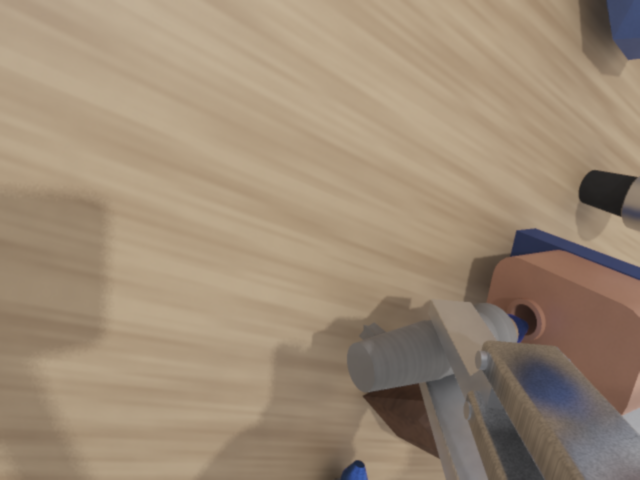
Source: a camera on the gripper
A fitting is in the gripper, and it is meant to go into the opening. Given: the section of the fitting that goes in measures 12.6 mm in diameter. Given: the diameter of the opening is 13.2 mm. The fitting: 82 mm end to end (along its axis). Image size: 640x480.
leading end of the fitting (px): (523, 326)
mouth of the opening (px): (523, 319)
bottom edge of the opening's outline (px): (528, 335)
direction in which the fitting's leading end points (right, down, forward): [0.87, -0.09, 0.49]
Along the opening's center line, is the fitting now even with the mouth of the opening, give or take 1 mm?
yes
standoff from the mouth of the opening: 0.4 mm
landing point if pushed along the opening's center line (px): (523, 325)
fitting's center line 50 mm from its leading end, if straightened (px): (432, 349)
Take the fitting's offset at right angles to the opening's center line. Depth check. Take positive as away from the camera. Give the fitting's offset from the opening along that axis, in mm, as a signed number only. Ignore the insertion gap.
+0.9
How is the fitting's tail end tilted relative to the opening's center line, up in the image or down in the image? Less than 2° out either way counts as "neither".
neither
